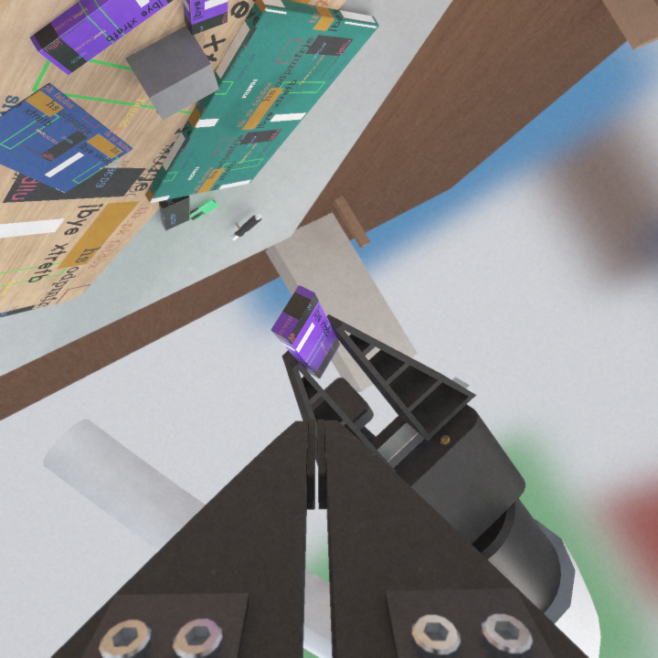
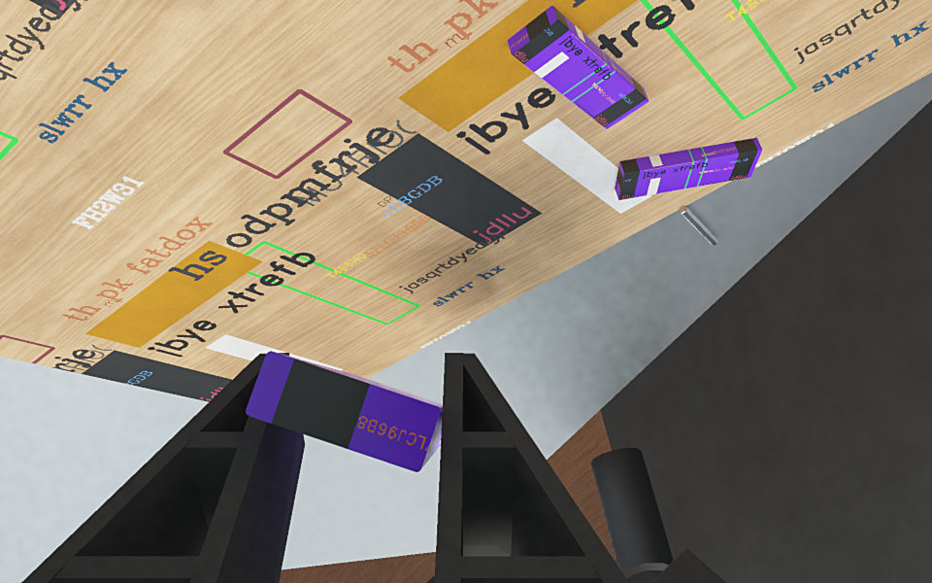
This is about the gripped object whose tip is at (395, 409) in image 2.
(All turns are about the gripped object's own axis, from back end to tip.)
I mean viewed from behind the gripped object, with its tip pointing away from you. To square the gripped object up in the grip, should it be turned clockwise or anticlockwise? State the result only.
Anticlockwise
